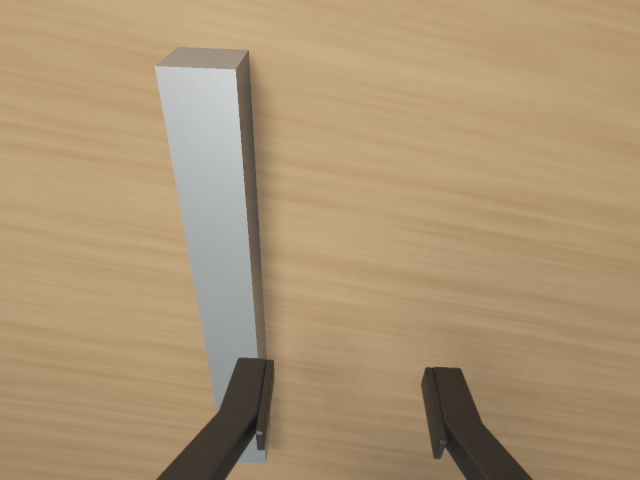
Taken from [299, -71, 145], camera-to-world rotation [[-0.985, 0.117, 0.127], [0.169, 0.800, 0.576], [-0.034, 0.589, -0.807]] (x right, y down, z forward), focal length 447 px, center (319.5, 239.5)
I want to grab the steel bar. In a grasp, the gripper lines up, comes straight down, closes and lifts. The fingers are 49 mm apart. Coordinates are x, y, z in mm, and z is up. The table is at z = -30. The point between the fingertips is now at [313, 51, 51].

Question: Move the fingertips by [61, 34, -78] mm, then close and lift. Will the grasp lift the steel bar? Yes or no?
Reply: Yes

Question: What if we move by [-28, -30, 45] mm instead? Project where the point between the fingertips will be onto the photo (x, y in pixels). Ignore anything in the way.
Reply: [467, 452]

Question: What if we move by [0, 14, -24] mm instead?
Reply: [352, 344]

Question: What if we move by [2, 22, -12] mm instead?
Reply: [350, 383]

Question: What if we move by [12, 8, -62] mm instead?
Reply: [321, 271]
